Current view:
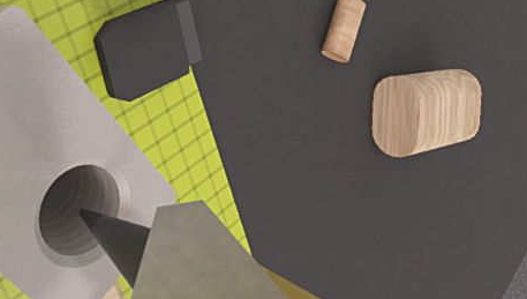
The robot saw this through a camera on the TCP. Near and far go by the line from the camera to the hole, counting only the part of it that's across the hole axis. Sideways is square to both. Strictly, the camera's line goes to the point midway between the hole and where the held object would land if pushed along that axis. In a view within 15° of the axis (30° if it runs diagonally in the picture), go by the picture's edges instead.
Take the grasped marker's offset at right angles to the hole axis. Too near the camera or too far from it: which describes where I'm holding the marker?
Too near the camera.
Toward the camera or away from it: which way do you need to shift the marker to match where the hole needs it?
Away
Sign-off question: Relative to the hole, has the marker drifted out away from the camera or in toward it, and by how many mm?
In toward the camera, 0.7 mm
